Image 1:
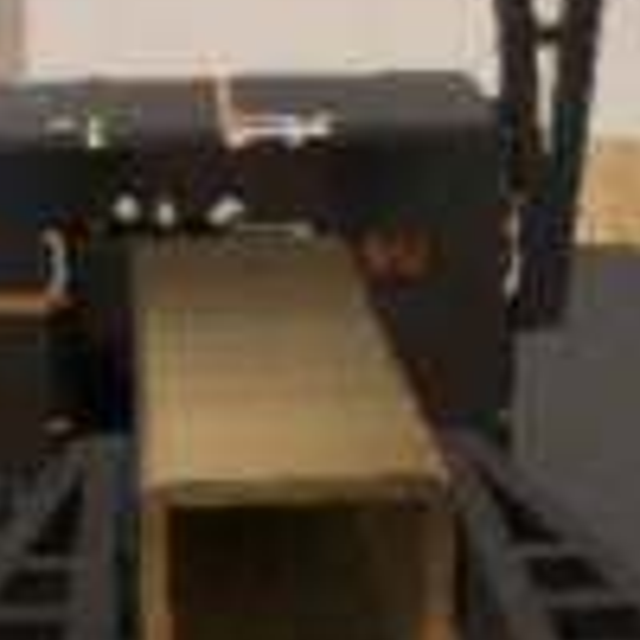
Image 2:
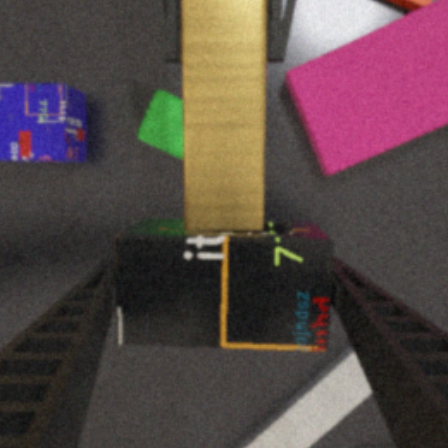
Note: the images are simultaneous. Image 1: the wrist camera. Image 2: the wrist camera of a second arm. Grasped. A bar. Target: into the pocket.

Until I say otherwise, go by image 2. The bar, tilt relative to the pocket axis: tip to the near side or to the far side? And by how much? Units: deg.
far side, 2°
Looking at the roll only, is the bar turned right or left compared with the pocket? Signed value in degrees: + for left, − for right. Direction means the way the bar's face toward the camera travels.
0
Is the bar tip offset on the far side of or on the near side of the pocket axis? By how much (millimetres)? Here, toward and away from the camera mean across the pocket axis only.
near side, 1 mm
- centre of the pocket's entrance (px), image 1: (181, 349)
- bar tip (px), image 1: (240, 343)
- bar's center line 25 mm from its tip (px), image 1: (257, 425)
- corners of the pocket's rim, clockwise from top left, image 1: (63, 241), (293, 236), (294, 452), (72, 457)
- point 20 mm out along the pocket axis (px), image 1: (183, 419)
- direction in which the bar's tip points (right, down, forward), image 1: [-0.05, -0.34, 0.94]
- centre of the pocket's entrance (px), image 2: (245, 227)
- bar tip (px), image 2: (224, 224)
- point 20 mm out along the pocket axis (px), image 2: (247, 150)
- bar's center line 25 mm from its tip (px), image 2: (224, 128)
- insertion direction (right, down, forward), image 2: [-0.01, 0.98, 0.20]
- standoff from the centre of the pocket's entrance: 1 mm
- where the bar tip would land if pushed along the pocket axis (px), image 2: (224, 226)
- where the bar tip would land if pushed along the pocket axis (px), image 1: (240, 341)
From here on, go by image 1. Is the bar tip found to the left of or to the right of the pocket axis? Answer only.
right
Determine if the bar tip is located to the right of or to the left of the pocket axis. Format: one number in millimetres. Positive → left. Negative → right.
-6
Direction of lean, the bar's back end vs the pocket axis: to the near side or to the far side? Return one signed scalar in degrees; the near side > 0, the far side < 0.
1
